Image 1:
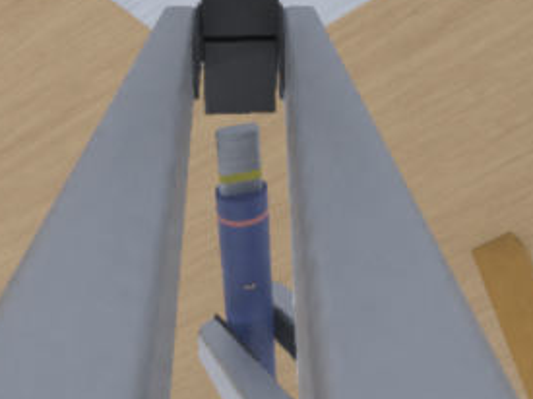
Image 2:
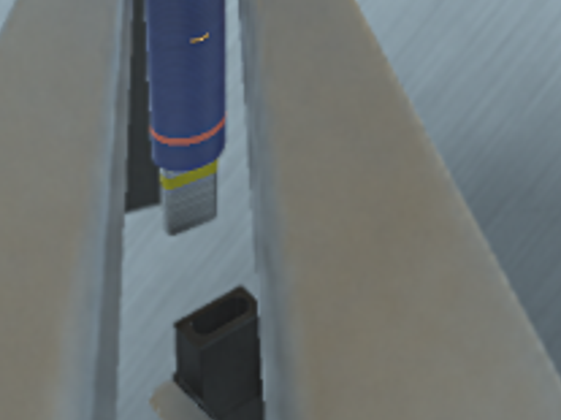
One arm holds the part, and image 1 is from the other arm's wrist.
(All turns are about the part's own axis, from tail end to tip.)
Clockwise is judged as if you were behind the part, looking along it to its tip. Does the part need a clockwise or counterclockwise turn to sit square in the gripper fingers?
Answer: clockwise
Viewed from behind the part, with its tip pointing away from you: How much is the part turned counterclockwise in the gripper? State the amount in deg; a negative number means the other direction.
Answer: +26
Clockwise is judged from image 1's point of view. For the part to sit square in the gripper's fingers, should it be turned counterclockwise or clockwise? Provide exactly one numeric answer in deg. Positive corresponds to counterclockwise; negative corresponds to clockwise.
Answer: +26
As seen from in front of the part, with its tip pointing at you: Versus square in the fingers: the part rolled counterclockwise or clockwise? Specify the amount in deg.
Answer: clockwise, 26 deg
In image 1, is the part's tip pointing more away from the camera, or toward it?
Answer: toward
